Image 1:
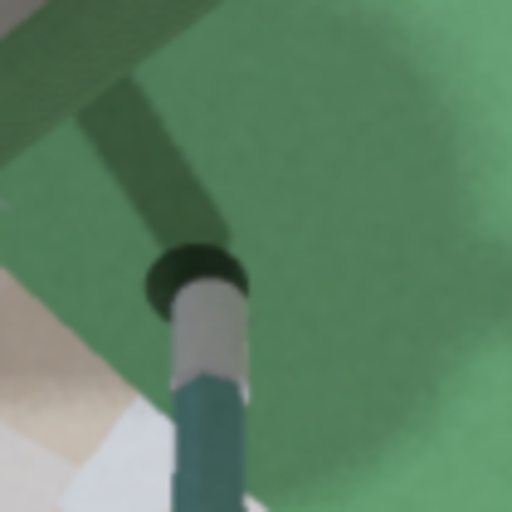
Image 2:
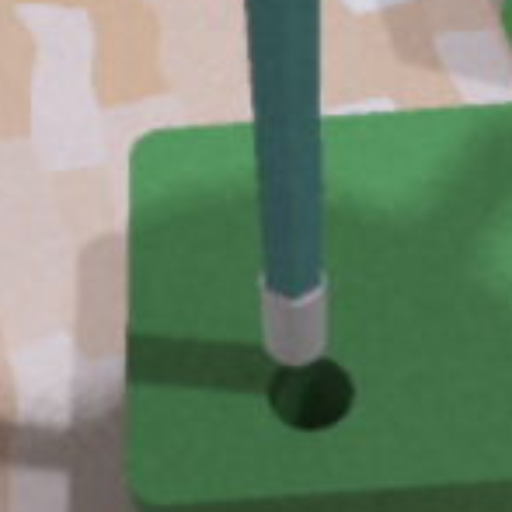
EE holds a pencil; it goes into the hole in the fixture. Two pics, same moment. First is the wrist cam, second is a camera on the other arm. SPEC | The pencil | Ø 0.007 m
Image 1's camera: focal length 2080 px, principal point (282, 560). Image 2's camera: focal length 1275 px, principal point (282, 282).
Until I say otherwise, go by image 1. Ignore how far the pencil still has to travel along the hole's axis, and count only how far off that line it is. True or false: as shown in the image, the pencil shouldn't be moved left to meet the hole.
False
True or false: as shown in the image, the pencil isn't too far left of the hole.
True
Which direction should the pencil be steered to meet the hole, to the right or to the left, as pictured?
It should be steered to the left.
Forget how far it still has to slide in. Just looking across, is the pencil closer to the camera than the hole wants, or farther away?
closer
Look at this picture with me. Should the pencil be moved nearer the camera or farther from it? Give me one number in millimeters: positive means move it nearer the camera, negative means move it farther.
-2.8 mm
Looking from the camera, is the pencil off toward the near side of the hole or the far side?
Near side
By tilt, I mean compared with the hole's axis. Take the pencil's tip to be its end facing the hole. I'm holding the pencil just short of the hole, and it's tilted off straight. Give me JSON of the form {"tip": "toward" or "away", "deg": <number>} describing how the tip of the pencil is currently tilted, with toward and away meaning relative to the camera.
{"tip": "toward", "deg": 2}
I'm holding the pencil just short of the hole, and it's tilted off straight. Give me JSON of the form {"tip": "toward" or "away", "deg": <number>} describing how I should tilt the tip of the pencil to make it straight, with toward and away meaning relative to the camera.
{"tip": "away", "deg": 2}
